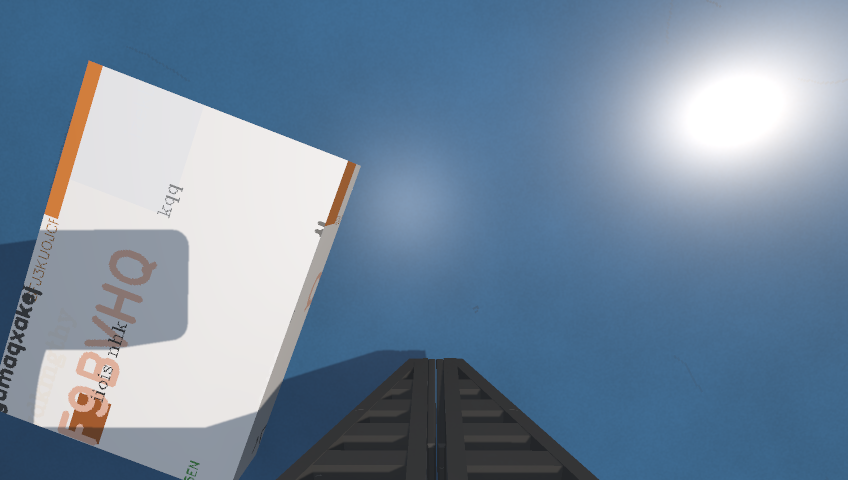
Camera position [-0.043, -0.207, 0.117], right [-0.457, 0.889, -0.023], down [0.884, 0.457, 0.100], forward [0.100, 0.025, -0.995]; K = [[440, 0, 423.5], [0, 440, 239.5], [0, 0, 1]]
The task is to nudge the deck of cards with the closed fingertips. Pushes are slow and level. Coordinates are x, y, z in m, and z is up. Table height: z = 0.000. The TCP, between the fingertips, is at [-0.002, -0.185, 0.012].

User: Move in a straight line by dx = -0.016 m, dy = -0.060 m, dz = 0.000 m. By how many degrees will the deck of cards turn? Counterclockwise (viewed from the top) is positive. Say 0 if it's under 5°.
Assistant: 27
